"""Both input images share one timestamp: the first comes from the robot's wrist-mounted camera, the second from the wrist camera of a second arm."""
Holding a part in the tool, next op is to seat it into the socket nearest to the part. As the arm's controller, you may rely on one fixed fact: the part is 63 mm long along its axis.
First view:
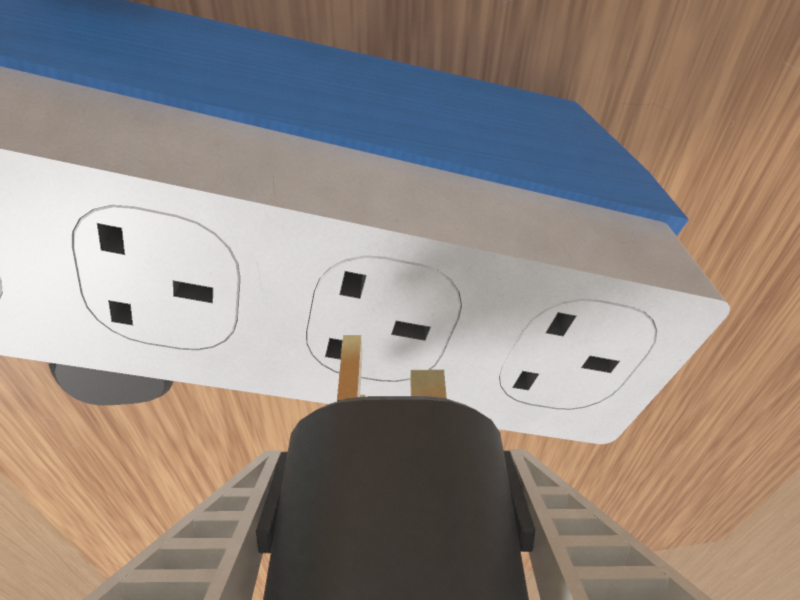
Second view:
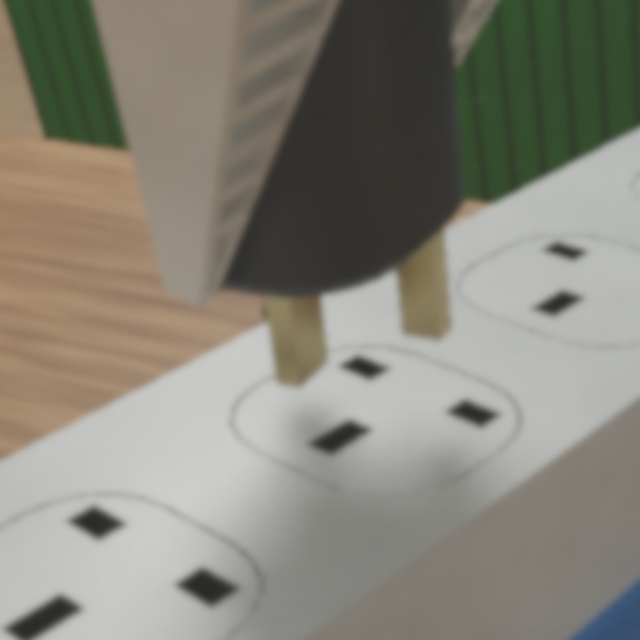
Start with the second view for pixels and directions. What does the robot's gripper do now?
Tilt the part's back end 3° to the right, pivoting on its tip. Twist it 14° clockwise, as seen from its back end. Move the part 6.0 mm to the right. Then slide it straight in.
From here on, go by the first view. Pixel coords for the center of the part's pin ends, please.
(395, 373)
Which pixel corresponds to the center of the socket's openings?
(381, 325)
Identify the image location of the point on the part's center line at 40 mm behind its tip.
(395, 547)
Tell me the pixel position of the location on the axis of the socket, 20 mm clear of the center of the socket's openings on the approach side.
(380, 387)
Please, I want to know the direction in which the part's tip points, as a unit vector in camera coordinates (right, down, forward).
[-0.01, -0.69, 0.72]
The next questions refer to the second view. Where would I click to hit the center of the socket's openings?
(375, 415)
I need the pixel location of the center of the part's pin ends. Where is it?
(329, 352)
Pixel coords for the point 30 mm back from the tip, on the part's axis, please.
(306, 156)
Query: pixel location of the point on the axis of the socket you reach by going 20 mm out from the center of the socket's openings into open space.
(368, 295)
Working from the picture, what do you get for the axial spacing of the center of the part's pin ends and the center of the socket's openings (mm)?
11.4 mm
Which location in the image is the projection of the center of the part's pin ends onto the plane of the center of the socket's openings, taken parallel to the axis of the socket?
(334, 419)
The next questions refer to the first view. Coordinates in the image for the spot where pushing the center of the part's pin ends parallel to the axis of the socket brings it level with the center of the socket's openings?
(395, 339)
